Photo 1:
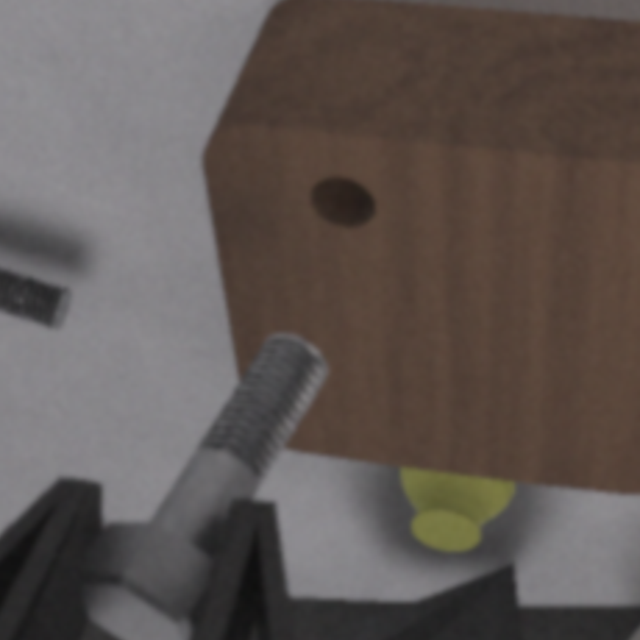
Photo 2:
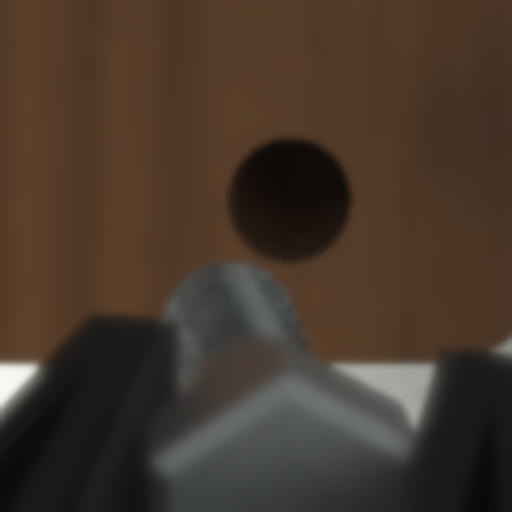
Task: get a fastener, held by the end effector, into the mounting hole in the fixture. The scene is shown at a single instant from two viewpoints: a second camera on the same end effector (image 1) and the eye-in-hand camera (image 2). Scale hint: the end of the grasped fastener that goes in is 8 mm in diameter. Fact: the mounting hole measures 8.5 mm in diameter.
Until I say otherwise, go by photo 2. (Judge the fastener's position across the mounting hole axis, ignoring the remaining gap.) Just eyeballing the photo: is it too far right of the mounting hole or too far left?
It's too far left.

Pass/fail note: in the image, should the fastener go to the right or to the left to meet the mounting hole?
To the right

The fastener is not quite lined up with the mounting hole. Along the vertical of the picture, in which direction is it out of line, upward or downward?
Downward

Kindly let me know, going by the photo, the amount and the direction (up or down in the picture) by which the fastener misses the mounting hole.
Down, 1 mm

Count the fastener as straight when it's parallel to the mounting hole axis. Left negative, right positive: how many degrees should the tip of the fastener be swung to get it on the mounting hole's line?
11°

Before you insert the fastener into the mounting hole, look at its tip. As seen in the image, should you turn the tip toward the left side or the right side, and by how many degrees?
The right side, 11 degrees

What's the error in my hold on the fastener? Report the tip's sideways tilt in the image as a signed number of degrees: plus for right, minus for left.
-11°
